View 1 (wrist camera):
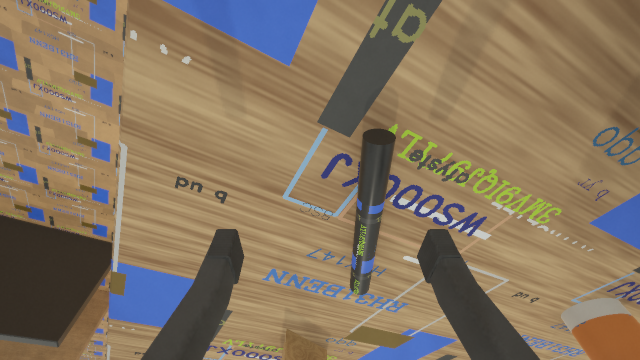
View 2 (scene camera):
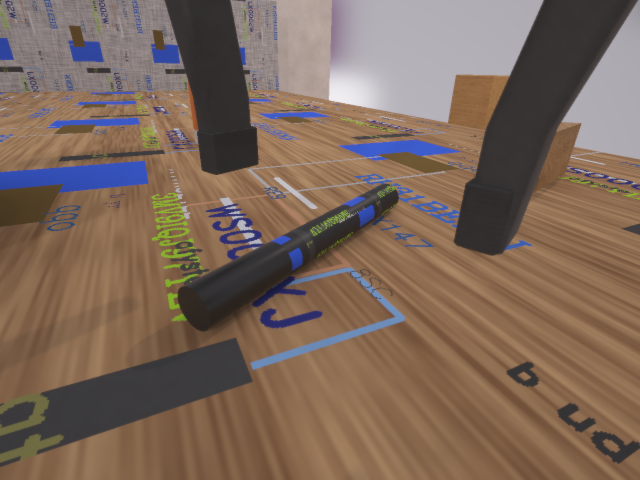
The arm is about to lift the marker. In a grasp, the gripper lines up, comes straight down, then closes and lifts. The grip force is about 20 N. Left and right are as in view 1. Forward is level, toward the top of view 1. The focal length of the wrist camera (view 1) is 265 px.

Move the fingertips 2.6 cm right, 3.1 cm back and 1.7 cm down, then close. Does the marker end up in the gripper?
No.

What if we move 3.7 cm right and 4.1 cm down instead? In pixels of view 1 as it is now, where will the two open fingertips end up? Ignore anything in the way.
(317, 187) and (460, 187)

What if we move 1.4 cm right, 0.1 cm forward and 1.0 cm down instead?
(273, 225) and (442, 225)

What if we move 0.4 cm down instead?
(243, 236) and (418, 236)

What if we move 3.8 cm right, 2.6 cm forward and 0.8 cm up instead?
(321, 218) and (535, 218)

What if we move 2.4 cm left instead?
(191, 244) and (373, 244)
